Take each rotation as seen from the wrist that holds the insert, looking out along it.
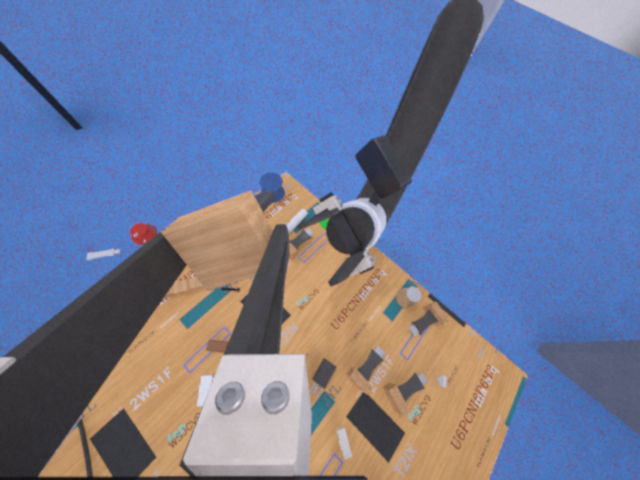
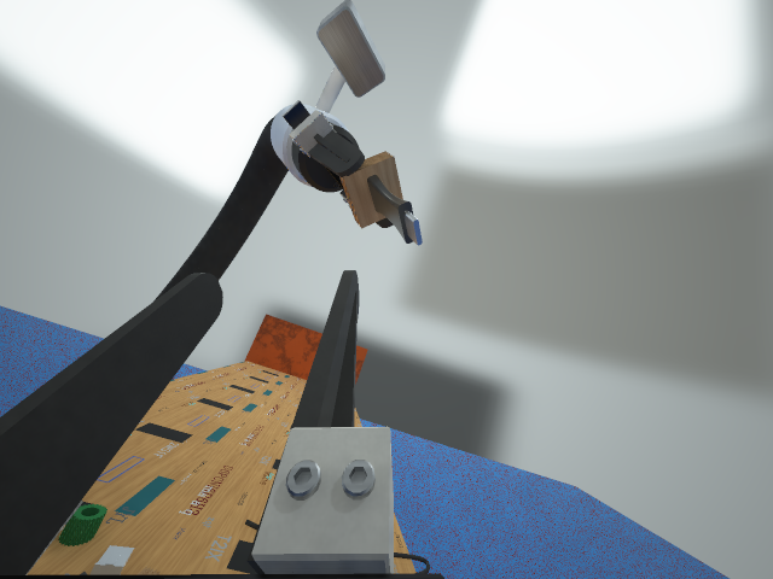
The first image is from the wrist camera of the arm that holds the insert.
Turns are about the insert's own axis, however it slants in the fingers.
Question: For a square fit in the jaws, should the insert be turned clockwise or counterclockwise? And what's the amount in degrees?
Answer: Clockwise, 19°
